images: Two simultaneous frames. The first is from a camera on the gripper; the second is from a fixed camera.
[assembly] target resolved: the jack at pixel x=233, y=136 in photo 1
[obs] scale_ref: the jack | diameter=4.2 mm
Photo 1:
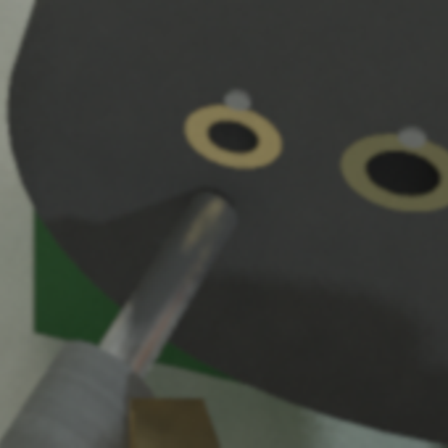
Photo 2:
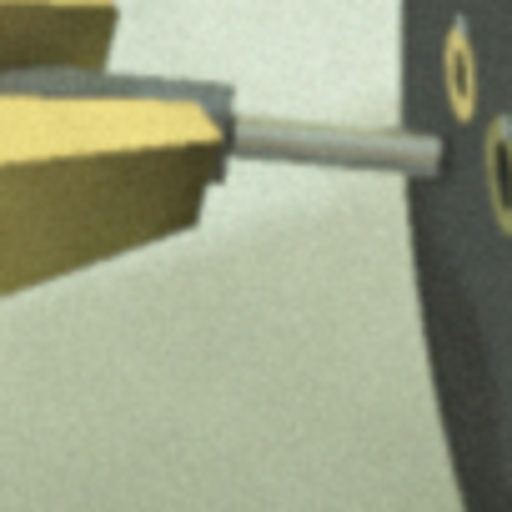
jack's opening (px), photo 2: [460, 74]
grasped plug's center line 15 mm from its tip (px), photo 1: [128, 351]
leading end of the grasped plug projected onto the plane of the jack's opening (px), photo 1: [220, 198]
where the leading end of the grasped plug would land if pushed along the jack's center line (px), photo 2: [452, 153]
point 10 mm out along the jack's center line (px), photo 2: [341, 87]
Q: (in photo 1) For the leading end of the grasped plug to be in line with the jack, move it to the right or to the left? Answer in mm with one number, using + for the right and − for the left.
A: 0.1
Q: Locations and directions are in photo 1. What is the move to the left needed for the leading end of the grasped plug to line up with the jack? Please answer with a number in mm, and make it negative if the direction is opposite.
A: -0.1
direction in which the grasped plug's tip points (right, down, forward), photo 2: [0.99, 0.09, -0.06]
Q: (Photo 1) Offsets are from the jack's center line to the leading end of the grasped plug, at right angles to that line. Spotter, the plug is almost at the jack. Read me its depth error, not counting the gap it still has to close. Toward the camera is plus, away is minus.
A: -8.6 mm
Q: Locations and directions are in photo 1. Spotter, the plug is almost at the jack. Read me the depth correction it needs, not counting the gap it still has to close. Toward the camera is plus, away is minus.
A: +8.6 mm
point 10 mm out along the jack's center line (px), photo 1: [211, 247]
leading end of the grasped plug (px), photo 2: [445, 154]
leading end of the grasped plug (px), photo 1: [219, 204]
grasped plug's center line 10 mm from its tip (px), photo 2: [325, 143]
